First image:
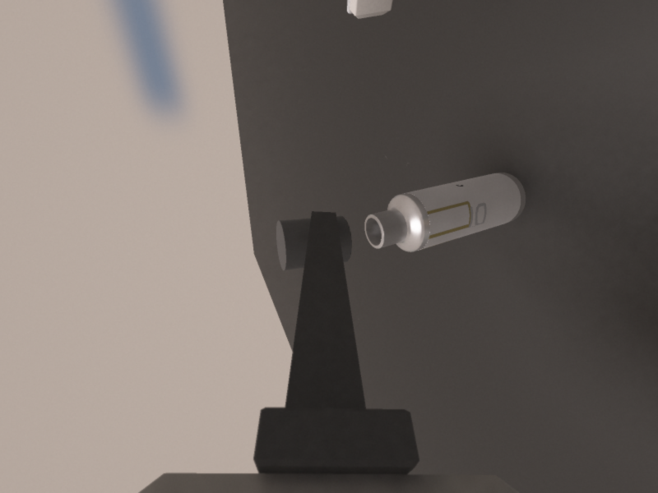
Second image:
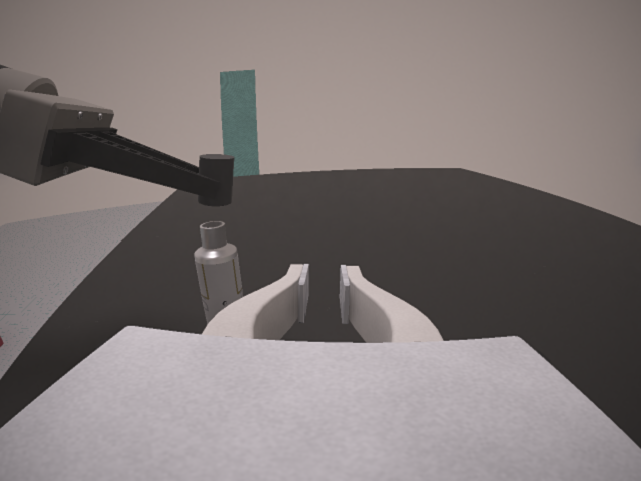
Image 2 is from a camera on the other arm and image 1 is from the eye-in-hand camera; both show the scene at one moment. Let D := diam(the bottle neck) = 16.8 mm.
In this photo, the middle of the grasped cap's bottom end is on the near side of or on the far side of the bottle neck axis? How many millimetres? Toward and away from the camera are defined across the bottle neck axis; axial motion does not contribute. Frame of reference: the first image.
far side, 4 mm
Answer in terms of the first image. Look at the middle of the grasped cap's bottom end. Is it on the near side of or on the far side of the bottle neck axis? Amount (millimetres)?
far side, 4 mm
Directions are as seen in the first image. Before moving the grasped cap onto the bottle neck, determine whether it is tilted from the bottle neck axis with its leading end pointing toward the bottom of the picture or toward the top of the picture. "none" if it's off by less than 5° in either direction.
down
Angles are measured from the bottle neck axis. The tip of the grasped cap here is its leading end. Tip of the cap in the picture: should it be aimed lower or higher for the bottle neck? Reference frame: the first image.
higher
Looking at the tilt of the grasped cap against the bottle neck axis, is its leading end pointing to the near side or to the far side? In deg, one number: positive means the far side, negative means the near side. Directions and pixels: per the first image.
-3
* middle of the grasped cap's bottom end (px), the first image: [342, 239]
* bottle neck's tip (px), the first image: [373, 231]
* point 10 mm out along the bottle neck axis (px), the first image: [355, 236]
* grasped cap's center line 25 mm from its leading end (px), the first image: [290, 244]
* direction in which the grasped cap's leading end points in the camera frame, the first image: [0.94, -0.11, 0.31]
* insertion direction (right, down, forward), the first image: [0.90, -0.24, 0.36]
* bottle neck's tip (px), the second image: [212, 225]
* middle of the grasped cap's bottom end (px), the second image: [215, 201]
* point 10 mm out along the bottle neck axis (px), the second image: [210, 210]
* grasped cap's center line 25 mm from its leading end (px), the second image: [216, 163]
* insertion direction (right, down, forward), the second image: [0.02, 0.94, 0.34]
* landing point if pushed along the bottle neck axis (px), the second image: [217, 223]
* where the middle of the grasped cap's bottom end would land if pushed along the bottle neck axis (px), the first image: [368, 232]
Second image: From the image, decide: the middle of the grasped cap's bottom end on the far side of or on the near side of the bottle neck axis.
far side
